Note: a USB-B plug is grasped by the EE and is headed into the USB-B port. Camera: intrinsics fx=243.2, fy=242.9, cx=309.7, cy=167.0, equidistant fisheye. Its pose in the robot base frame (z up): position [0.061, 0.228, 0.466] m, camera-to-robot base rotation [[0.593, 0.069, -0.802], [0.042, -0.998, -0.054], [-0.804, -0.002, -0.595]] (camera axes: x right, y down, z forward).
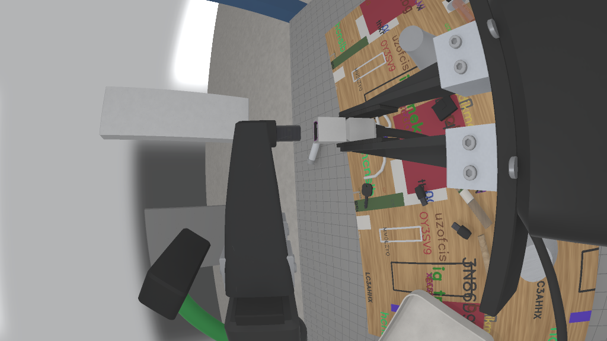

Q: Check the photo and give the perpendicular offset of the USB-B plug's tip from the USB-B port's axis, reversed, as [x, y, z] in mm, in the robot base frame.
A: [8.7, 0.4, 4.3]
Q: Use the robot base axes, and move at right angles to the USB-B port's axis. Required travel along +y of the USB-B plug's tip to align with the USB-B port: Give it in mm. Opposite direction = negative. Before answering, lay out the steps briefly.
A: Move down in the image ≈ -1.1 mm, along [-0.05, -0.99, -0.09]
Move farther from the camera ≈ -9.6 mm, along [-0.90, 0.08, -0.43]
y: -1.1 × -0.99 + -9.6 × 0.08 = 0.3 mm
Answer: 0.3
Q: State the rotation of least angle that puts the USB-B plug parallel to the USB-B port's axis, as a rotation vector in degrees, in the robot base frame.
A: [0, 0, 0]
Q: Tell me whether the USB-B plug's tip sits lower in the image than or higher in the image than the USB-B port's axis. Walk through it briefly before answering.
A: Leading end at [299, 133], USB-B port at [315, 130]
Gap along the axis ≈ 6.2 mm
Pushed straight in, it lands at [311, 133]
Its miss has a component of 2.4 px down in the image
Scale that way ≈ 2.05 px/mm
Offset = 2.4 / 2.05 = 1.2 mm
Answer: Lower
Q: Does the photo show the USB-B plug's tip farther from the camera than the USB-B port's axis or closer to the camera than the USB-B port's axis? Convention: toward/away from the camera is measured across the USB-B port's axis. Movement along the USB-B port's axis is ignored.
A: Farther
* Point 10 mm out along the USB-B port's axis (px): [294, 130]
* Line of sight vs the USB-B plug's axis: 82 degrees
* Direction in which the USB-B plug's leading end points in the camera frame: [0.98, -0.03, 0.18]
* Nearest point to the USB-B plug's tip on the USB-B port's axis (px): [302, 130]
